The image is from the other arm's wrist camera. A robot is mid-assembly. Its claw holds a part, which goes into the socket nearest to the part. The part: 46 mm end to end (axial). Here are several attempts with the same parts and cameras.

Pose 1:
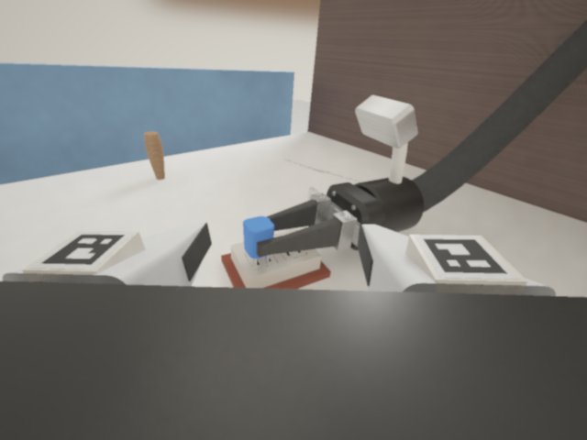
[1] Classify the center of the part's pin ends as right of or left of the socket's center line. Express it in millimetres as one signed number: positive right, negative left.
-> -2
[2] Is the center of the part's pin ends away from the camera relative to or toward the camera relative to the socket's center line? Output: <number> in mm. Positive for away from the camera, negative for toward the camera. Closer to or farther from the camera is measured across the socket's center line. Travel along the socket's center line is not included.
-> -7
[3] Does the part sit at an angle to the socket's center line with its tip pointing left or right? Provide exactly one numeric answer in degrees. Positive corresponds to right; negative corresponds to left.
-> +1
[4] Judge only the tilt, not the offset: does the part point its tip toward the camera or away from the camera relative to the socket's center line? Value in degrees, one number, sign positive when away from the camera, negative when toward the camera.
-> -2
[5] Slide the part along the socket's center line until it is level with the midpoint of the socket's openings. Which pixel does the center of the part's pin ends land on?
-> [258, 262]

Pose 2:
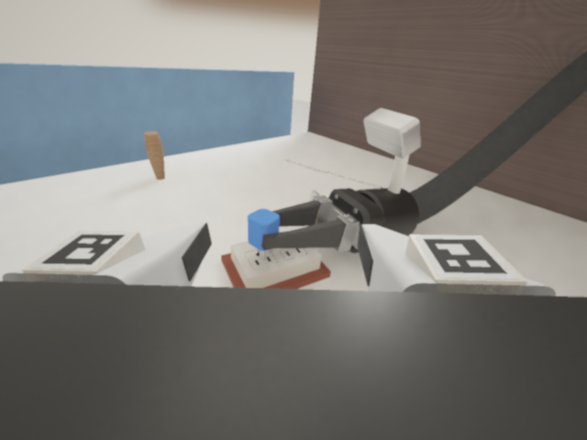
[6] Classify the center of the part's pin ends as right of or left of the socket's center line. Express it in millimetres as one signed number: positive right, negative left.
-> +2
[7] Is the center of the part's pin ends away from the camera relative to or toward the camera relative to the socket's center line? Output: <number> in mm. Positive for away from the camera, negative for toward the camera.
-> +1
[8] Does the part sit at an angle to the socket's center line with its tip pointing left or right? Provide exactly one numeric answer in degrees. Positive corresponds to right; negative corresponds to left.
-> 0
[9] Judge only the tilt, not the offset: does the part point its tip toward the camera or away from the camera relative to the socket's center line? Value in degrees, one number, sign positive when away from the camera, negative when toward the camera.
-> 0
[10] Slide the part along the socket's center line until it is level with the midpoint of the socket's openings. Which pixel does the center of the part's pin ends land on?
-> [263, 257]
